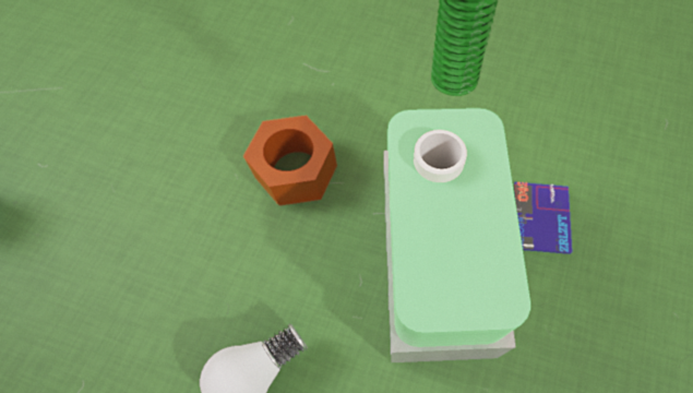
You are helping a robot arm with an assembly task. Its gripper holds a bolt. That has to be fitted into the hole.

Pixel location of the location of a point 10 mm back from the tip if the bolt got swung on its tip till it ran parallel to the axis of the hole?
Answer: [460, 46]
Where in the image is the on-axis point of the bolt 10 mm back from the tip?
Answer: [460, 43]
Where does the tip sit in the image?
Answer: [454, 80]
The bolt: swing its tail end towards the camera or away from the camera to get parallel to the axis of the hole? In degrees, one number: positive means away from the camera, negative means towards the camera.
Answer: -6
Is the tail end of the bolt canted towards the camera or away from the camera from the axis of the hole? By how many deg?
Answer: 6 deg away
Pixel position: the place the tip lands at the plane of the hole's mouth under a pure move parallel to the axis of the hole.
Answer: [440, 151]
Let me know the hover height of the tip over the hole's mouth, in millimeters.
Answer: 29.7
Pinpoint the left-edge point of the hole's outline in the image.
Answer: [419, 147]
